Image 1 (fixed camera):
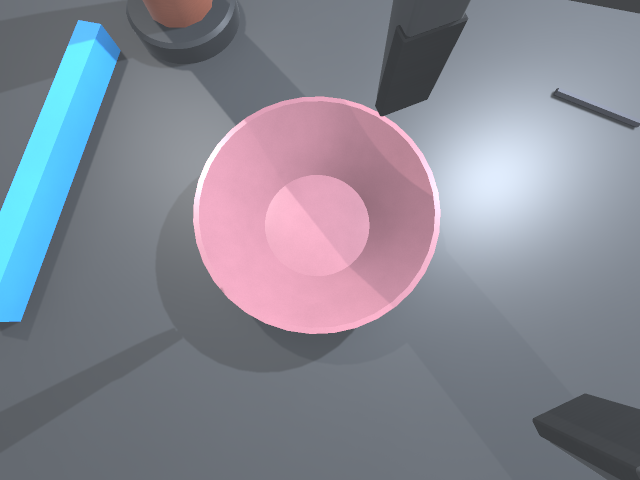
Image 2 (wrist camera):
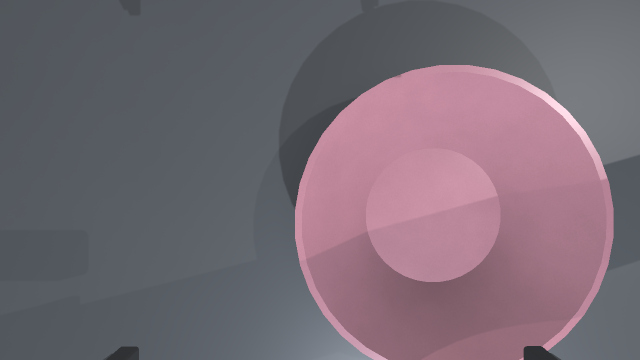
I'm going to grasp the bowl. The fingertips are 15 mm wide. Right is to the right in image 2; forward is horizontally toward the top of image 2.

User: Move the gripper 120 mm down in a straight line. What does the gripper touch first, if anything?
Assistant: Nothing
